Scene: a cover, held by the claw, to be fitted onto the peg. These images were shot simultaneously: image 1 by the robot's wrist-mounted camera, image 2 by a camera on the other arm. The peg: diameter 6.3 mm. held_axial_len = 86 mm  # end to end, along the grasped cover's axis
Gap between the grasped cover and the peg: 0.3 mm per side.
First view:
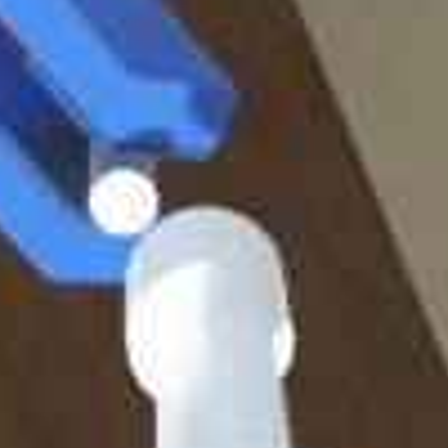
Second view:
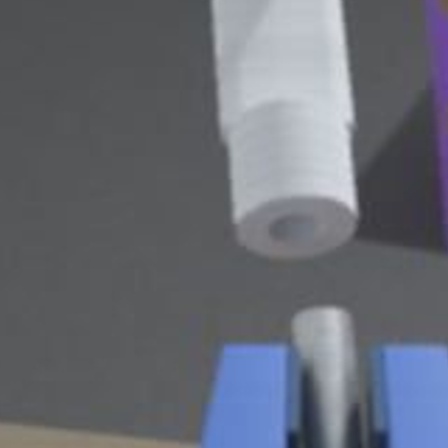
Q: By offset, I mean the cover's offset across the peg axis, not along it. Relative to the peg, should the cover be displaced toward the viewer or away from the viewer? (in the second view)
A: Toward the viewer
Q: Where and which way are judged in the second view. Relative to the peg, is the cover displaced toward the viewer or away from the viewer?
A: Away from the viewer
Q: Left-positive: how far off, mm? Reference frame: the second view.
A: 1.9 mm
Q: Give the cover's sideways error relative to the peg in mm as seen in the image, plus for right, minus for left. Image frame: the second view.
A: -1.9 mm
